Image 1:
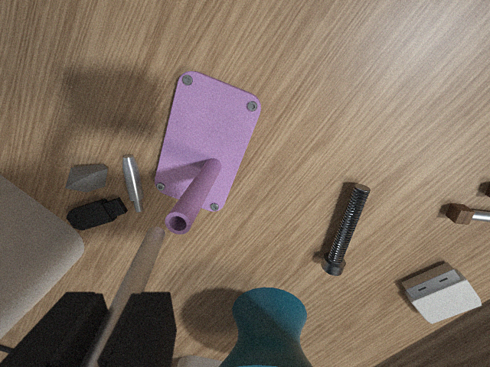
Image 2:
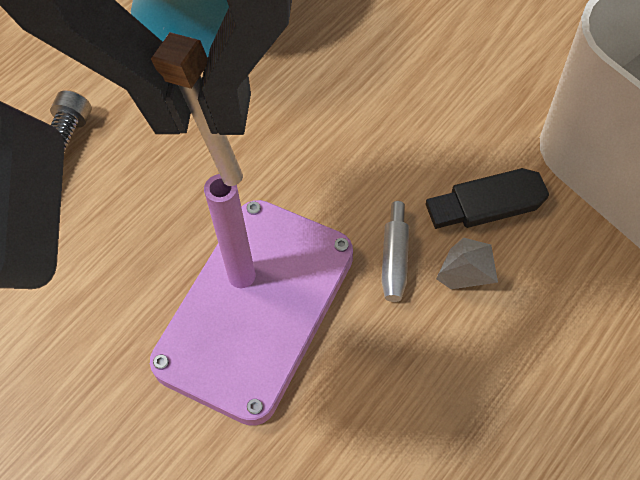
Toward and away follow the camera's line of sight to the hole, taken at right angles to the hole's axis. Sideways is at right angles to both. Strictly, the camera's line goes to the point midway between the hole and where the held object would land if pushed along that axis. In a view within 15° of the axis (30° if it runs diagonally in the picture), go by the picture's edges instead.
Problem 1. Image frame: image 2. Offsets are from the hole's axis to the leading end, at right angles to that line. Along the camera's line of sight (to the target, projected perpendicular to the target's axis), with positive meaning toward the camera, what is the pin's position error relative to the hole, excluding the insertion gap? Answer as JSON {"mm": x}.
{"mm": 2}
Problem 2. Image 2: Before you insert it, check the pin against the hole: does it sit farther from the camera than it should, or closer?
Closer
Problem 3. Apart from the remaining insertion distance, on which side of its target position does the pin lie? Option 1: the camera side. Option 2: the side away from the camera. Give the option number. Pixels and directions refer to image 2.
1
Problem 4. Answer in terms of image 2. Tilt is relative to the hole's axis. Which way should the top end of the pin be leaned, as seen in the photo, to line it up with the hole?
Right
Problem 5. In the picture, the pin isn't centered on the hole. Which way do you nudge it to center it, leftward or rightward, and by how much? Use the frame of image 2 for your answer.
Leftward, 4 mm
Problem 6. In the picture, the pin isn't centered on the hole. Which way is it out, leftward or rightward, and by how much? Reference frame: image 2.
Rightward, 4 mm
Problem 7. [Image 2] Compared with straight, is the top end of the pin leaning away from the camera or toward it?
Away
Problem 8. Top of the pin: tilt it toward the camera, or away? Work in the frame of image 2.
Toward
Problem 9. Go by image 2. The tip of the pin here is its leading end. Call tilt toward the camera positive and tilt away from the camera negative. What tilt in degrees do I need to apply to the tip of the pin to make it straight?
-5°
